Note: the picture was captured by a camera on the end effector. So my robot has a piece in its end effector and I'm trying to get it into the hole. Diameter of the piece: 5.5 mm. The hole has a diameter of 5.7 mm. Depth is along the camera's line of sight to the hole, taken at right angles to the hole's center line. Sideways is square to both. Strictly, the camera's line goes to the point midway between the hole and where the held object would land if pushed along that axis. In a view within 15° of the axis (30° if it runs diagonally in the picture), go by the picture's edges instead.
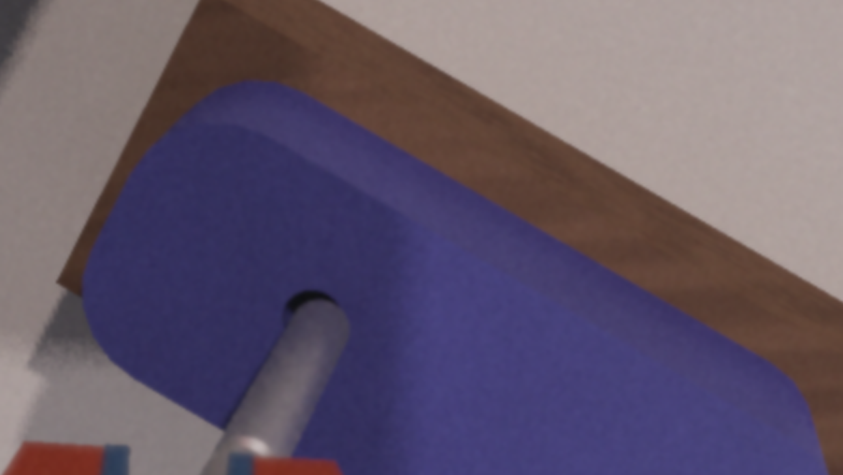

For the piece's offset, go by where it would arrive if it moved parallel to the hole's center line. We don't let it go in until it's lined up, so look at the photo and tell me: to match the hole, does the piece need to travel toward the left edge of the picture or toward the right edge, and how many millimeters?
Toward the left edge, 1.1 mm
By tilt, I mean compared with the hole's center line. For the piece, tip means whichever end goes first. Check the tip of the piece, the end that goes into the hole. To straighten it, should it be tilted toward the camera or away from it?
Away from it
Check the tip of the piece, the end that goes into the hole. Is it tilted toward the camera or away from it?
Toward the camera
